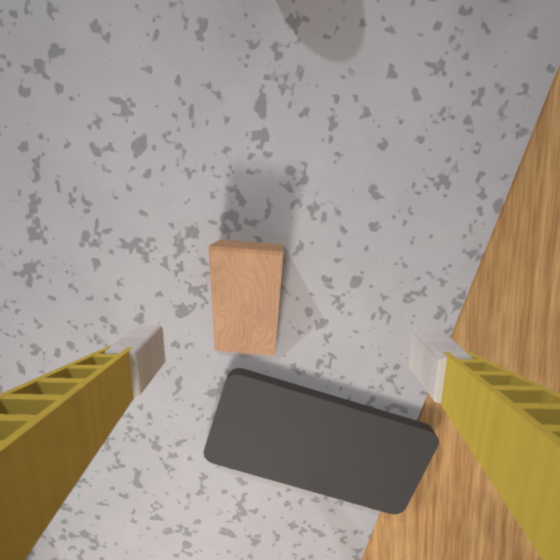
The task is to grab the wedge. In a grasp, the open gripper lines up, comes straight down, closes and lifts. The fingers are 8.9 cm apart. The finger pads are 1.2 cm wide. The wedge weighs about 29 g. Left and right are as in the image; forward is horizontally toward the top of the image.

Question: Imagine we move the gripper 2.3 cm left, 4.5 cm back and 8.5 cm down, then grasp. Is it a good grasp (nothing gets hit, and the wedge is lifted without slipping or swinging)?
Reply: No.

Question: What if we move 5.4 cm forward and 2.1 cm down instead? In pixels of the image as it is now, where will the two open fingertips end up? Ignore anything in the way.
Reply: (172, 192) and (403, 193)

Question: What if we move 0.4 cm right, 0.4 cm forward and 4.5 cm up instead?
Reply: (111, 410) and (500, 417)
